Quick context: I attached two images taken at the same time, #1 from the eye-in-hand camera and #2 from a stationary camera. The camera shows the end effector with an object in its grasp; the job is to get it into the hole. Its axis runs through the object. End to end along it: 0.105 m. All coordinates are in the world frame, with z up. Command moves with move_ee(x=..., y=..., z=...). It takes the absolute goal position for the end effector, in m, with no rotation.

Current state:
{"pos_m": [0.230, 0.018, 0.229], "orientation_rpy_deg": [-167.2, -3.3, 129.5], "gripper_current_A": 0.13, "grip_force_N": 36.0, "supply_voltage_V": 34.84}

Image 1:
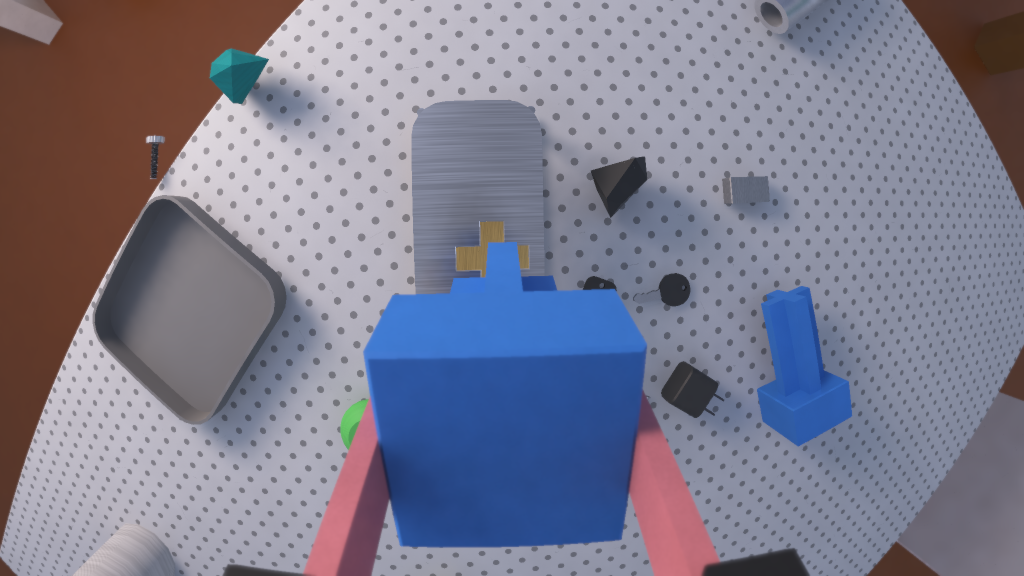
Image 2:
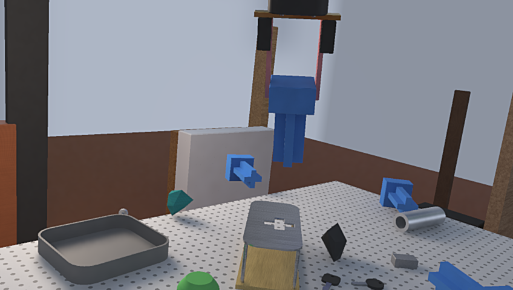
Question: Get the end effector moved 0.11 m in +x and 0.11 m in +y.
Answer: move_ee(x=0.340, y=0.128, z=0.229)
